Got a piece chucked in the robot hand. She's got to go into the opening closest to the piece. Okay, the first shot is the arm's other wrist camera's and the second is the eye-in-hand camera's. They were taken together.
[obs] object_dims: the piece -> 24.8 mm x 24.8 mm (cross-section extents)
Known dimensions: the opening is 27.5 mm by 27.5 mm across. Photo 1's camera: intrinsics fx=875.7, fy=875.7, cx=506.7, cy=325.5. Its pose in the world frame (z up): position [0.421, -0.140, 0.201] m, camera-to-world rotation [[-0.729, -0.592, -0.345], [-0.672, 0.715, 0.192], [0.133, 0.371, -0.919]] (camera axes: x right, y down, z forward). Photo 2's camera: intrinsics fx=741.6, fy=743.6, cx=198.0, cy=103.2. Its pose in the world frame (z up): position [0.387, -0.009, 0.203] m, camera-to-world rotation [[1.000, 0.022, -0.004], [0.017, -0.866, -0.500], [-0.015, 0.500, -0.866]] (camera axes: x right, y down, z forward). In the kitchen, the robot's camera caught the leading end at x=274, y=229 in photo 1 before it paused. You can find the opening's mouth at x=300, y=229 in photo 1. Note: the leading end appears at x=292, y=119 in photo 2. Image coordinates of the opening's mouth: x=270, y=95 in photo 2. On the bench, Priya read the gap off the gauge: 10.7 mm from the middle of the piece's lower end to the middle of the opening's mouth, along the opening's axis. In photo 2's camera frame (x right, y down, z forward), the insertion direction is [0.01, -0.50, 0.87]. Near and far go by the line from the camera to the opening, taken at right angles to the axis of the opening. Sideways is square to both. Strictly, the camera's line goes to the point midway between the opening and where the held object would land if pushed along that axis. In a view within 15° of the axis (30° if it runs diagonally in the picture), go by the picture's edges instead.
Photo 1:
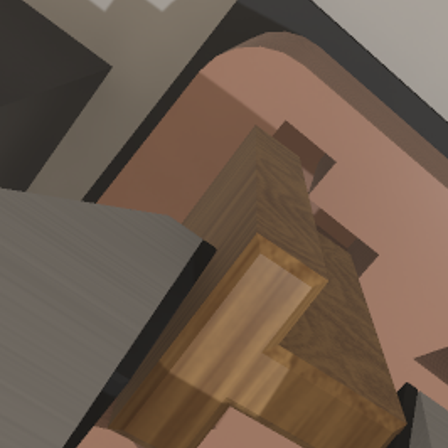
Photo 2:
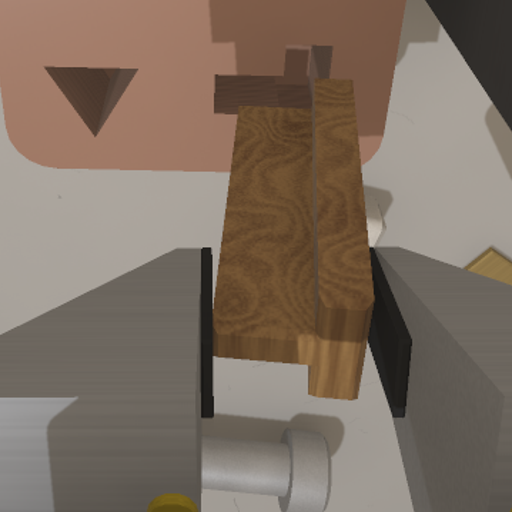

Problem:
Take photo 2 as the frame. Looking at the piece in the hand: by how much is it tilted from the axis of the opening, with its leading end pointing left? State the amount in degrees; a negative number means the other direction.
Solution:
-7
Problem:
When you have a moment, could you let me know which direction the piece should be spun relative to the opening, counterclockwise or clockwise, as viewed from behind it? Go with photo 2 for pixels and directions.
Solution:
Clockwise
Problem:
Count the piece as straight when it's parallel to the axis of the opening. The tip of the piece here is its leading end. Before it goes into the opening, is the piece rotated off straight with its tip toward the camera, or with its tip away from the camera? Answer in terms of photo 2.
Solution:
It's rotated with its tip toward the camera.
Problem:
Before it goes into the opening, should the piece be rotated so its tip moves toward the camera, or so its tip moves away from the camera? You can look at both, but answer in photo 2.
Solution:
It should be rotated so its tip moves away from the camera.
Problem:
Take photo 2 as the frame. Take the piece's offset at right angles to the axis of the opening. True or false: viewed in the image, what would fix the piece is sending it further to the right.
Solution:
False
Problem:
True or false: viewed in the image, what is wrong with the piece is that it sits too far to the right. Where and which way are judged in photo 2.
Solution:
True
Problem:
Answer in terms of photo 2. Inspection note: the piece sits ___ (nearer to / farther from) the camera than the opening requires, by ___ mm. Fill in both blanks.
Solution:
Farther from, 1.2 mm
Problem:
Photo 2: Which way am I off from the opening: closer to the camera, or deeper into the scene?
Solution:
Deeper into the scene.
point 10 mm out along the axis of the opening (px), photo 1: x=295, y=245
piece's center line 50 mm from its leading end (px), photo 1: x=284, y=347
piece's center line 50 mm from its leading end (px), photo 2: x=288, y=285
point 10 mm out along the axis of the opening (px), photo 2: x=273, y=116
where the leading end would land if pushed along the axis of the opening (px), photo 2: x=288, y=97
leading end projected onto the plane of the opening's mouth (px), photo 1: x=281, y=213
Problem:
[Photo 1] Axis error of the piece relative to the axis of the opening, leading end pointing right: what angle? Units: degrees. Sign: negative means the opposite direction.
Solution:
-7
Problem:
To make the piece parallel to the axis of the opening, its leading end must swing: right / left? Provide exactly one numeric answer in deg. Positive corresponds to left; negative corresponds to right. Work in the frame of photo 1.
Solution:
-7
